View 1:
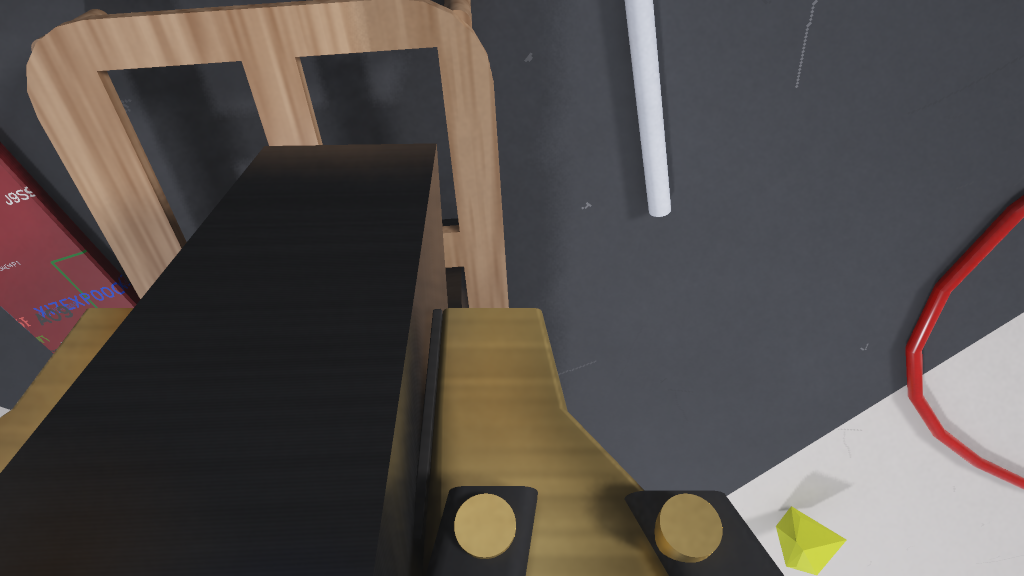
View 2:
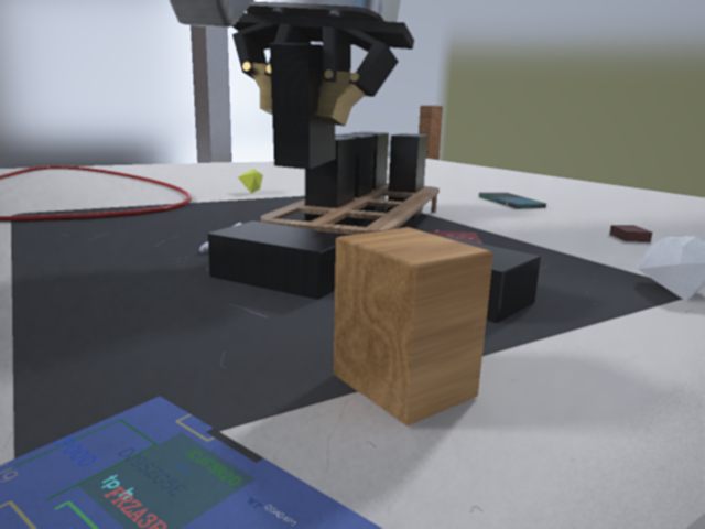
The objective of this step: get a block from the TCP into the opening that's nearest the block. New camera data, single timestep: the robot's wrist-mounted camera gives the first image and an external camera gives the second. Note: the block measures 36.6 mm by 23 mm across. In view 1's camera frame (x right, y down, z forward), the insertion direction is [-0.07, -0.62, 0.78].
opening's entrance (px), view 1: [386, 153]
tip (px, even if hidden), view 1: [369, 258]
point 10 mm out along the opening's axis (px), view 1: [380, 179]
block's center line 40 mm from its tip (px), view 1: [309, 470]
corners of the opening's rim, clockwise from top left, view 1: [294, 57], [437, 46], [459, 232], [344, 241]
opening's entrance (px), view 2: [303, 214]
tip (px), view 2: [305, 163]
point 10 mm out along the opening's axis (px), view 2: [303, 198]
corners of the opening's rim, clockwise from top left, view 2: [271, 218], [297, 207], [333, 211], [310, 222]
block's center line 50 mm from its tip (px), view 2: [304, 74]
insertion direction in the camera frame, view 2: [-0.03, 0.96, 0.28]
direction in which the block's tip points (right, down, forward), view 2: [-0.02, 0.93, 0.36]
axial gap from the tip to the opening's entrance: 31.0 mm
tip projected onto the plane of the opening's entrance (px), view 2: [305, 214]
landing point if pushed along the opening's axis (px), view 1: [387, 164]
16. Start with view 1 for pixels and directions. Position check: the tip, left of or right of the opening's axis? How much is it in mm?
right, 0.7 mm
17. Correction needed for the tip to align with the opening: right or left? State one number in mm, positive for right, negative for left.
-0.7
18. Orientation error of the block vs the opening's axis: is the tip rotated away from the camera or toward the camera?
away
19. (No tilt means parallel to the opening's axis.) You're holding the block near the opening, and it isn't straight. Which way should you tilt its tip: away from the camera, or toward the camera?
toward
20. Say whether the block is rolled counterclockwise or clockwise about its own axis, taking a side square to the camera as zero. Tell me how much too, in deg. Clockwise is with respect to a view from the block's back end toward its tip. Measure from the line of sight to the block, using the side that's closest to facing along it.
counterclockwise, 20°
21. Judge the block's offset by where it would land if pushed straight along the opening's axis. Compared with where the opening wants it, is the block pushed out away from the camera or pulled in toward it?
Pushed out
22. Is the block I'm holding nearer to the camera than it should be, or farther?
It's farther than it should be.
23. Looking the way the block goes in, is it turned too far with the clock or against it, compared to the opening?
With it
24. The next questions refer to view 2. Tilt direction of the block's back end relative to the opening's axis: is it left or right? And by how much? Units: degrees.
left, 1°
